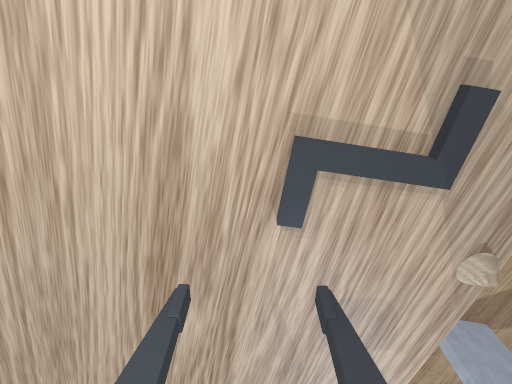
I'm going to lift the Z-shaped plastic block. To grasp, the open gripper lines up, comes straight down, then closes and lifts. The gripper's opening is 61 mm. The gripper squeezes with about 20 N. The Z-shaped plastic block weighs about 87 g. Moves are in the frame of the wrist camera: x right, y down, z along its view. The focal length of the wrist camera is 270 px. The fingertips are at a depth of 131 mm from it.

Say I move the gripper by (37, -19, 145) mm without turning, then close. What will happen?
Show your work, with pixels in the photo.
Open fingertips: (261, 220) and (320, 221)
Their height above the table: 9 mm
Way in: clear.
The fingers overlap it by 4 mm from their tips.
Width at the pads: 26 mm
Once gripped, the pads press on it head-on.
Weight: about 87 g
Center of mass: (373, 163), 98 mm horizontally from the middle of where it's gripped
The pads can hold that.
Answer: It's held firmly, and lifts cleanly.

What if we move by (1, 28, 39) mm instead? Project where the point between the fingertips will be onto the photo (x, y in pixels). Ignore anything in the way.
(255, 313)

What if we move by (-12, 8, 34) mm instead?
(234, 284)

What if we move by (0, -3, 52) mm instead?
(253, 259)
